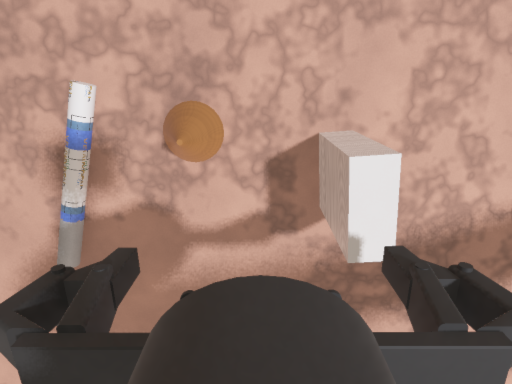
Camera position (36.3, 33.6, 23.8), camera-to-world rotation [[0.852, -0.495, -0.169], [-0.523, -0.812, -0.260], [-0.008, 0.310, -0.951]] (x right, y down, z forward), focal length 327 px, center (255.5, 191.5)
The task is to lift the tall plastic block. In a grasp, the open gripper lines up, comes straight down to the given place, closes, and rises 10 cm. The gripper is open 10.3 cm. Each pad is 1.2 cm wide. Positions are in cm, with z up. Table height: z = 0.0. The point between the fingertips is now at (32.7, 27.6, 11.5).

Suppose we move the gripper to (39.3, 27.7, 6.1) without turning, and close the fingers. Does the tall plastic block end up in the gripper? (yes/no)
yes

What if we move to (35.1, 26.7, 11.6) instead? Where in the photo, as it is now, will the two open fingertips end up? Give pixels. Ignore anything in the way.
(196, 250) and (446, 249)

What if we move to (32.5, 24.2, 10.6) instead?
(186, 305) and (402, 304)

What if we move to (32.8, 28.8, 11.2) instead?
(125, 231) and (369, 230)

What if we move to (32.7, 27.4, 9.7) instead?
(154, 242) and (369, 241)
